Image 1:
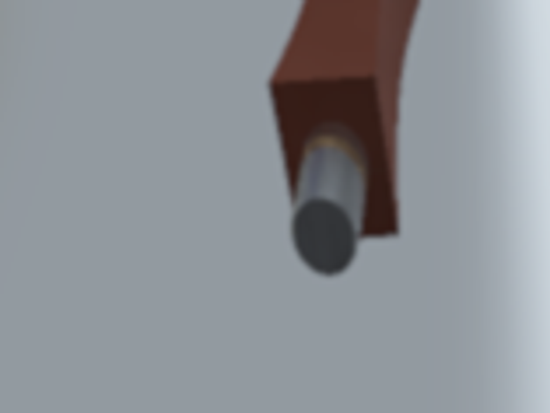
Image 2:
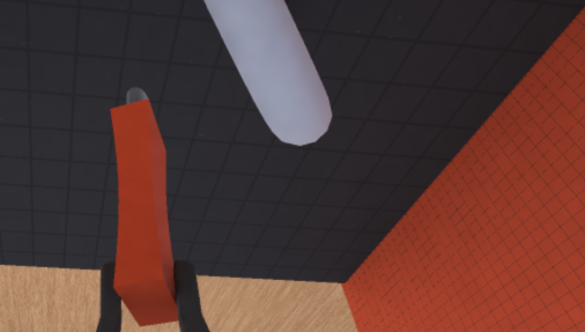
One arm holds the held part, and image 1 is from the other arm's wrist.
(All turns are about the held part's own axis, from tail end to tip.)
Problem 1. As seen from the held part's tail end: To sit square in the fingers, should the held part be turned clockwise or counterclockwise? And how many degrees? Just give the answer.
18 deg clockwise

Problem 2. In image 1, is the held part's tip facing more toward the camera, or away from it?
Toward
